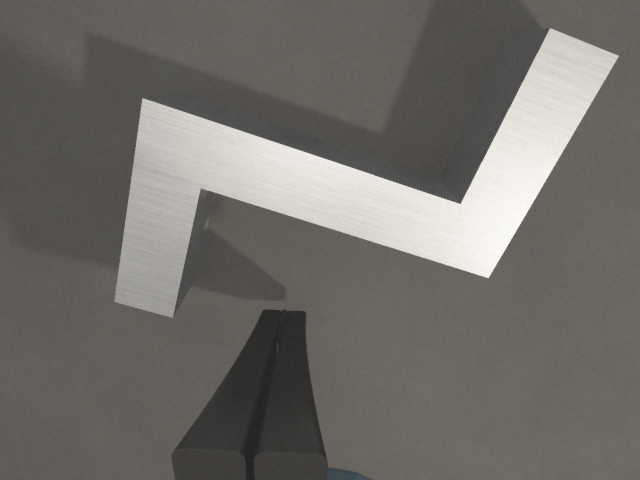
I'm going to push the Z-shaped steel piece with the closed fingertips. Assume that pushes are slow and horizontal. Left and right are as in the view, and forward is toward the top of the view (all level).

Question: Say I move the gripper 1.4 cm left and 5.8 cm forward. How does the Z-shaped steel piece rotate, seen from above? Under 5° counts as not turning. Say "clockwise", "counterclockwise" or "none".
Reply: clockwise
